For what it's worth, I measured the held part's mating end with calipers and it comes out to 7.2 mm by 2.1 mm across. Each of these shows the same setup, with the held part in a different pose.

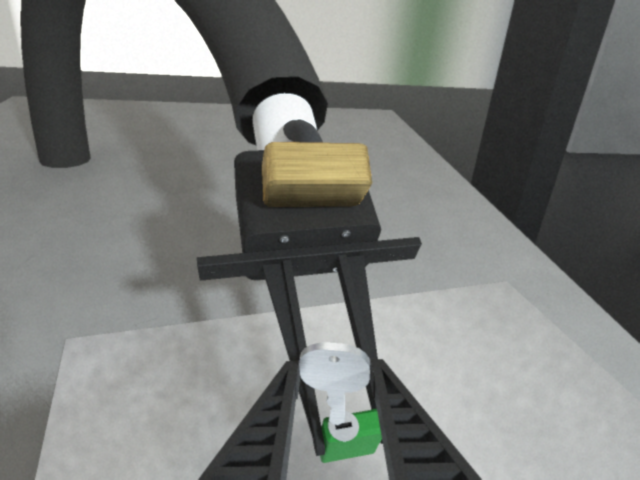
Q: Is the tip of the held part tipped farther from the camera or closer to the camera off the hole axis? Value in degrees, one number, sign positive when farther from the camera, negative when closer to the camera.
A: -5.4

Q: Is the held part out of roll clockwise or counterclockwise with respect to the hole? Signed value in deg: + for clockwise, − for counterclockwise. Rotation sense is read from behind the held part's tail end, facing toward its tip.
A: 18.8

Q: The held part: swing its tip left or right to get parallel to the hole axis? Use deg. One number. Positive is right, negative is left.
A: -9.4

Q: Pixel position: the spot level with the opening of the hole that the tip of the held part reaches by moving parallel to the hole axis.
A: (334, 427)

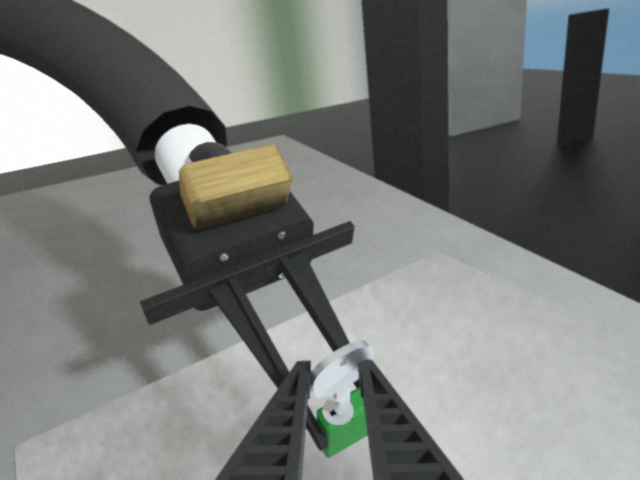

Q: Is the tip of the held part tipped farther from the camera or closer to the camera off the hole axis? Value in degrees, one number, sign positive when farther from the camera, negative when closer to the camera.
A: 4.9

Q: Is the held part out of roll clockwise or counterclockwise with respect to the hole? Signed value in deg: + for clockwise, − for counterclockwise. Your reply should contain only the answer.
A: -0.7

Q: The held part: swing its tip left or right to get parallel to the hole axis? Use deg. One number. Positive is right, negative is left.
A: -1.0

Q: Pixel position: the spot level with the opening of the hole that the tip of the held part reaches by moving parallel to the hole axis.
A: (341, 411)

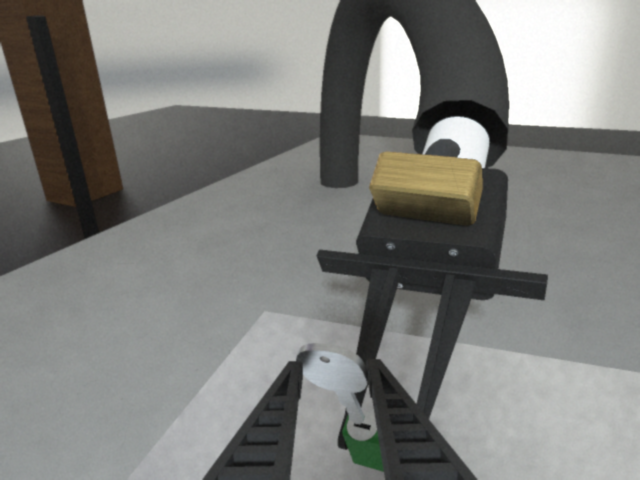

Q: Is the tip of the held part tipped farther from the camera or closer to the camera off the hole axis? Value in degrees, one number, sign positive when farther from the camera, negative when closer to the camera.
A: -3.0

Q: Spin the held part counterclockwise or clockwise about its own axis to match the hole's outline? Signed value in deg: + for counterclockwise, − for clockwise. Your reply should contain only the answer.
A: -2.9

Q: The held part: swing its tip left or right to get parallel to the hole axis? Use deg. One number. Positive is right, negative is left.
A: -5.1

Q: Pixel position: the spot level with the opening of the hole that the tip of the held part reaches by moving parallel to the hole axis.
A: (360, 430)

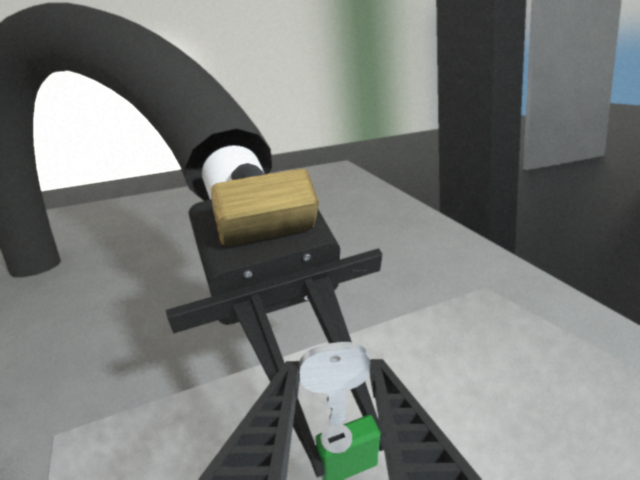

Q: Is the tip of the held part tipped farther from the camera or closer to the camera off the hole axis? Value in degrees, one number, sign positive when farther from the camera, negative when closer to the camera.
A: -0.1

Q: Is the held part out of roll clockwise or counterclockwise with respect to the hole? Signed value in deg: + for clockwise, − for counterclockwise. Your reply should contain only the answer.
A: 13.9

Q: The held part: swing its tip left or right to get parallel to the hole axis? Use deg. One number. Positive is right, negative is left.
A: 0.2

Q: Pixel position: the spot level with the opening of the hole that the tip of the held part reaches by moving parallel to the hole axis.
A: (336, 430)

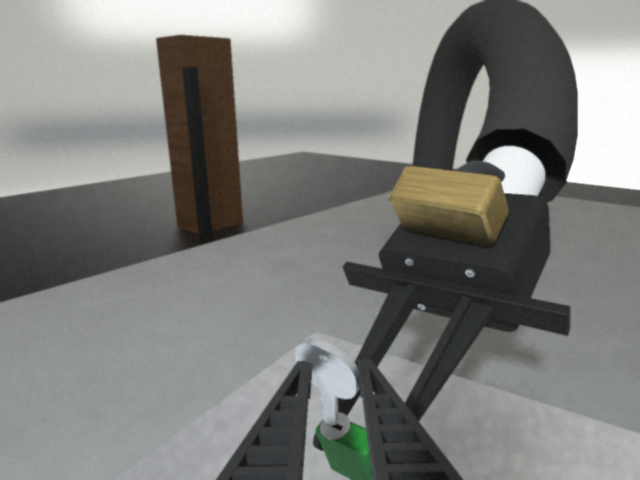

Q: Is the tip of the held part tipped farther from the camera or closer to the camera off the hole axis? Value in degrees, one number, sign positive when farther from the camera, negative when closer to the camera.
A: 11.7

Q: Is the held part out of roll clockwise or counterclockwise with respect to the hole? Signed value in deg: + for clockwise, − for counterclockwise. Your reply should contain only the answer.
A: -3.3

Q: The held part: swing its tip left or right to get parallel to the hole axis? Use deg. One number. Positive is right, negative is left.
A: 9.5

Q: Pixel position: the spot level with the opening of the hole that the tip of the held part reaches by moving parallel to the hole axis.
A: (331, 427)

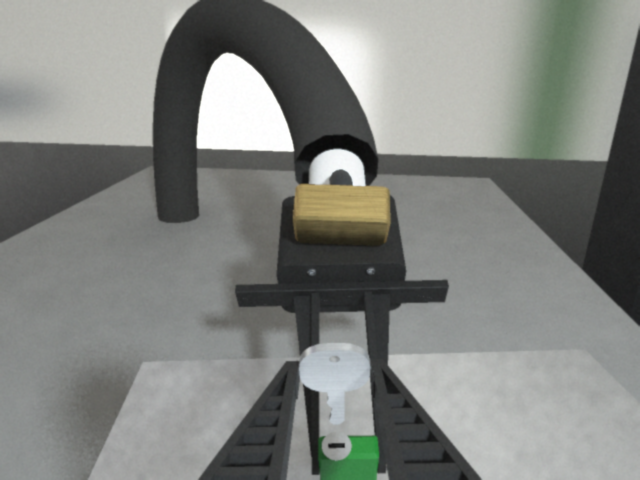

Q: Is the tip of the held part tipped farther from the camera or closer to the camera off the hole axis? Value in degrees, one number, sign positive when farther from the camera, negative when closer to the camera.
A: 0.0

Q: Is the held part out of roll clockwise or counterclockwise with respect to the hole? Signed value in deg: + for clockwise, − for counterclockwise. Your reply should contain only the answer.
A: 0.0

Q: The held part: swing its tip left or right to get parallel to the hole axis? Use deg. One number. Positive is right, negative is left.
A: 0.0

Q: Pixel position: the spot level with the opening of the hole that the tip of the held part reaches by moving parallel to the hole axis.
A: (336, 445)

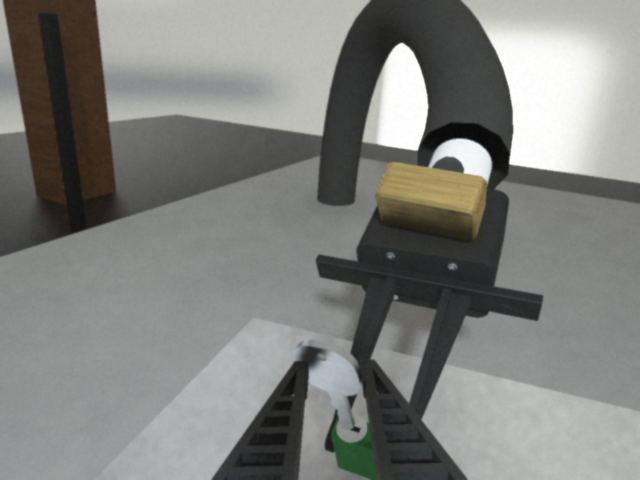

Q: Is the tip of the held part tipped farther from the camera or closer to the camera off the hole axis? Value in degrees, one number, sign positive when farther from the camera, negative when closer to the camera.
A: -3.1

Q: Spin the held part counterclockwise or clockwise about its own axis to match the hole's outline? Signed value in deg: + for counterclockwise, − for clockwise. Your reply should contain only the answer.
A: 2.0

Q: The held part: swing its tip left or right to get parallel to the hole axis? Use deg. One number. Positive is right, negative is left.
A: -5.8

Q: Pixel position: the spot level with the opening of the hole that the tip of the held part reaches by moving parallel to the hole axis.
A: (348, 435)

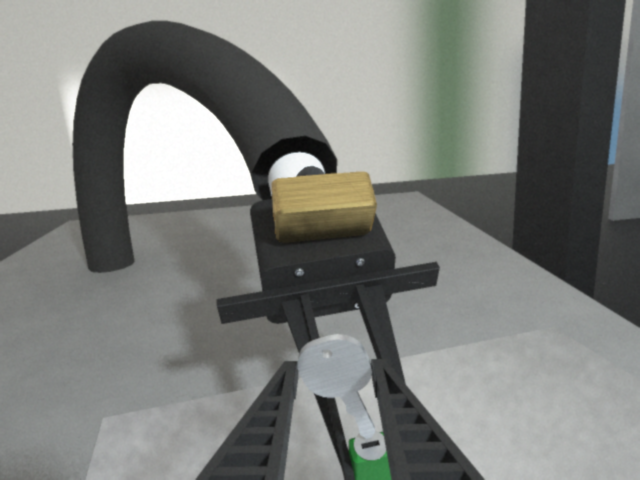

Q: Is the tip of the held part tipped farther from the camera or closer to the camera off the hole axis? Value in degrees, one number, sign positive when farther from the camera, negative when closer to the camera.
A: -8.3

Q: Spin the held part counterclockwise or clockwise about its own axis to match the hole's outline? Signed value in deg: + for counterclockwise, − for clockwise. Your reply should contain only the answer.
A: 11.8

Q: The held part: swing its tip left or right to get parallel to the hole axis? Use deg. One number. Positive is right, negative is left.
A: -20.3

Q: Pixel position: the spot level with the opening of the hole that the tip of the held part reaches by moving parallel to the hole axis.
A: (369, 439)
